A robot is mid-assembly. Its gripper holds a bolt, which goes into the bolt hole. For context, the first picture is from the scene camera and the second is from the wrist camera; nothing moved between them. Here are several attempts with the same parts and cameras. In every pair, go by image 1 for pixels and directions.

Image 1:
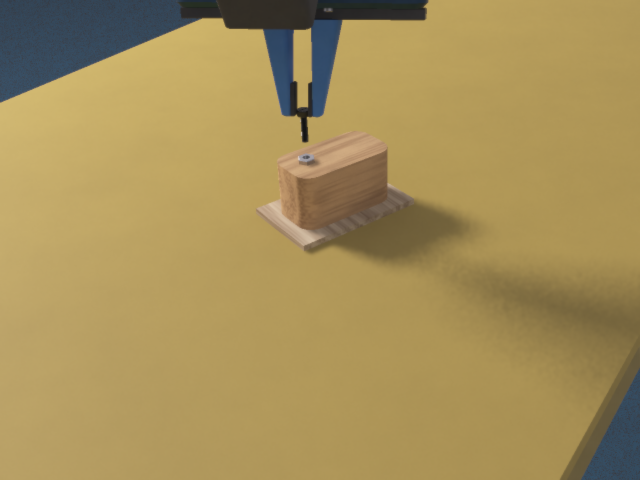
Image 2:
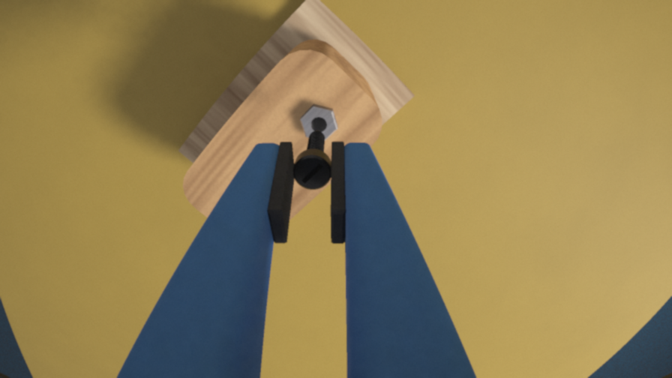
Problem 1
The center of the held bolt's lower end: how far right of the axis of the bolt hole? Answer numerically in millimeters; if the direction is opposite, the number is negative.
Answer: 0.0
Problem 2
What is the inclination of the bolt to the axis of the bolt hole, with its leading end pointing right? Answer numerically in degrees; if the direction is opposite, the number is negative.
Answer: 0
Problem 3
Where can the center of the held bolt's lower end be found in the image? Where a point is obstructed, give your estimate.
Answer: (305,141)
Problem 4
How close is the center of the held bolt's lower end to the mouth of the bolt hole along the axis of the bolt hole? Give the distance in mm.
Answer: 10.2 mm

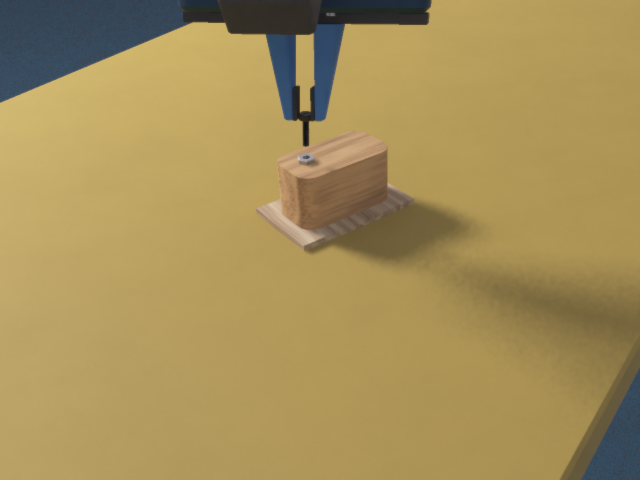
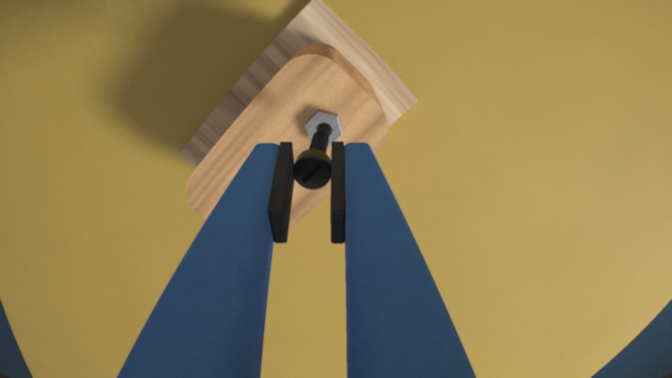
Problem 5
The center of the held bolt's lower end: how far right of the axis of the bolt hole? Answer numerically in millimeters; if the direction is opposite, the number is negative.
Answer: 0.2
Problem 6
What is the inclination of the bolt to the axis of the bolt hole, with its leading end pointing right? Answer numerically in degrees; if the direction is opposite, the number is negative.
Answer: -3
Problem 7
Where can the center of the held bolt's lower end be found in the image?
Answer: (305,145)
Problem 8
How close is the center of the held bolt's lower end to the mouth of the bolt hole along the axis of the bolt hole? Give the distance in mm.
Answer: 8.3 mm

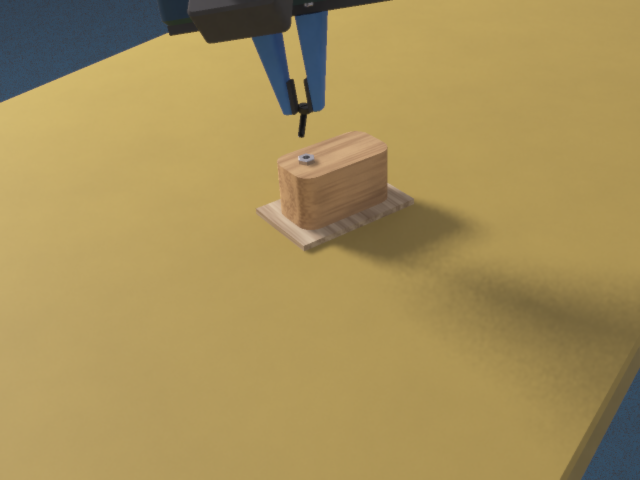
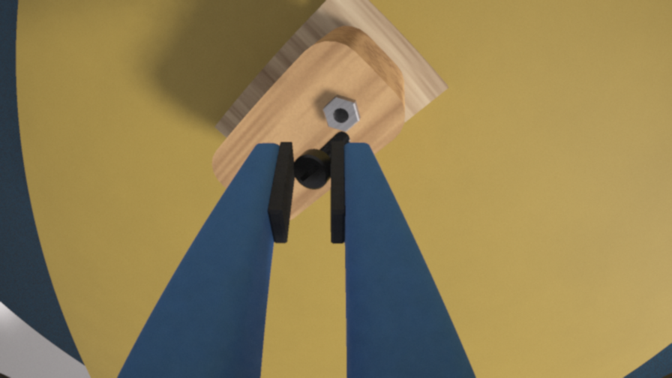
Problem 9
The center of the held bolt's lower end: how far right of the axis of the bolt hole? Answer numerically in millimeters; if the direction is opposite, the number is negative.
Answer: -2.2
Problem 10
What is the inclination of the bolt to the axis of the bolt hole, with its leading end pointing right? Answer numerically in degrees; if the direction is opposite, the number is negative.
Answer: -9
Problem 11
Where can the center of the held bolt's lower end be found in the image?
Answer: (301,136)
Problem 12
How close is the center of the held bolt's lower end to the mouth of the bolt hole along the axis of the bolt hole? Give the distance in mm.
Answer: 13.1 mm
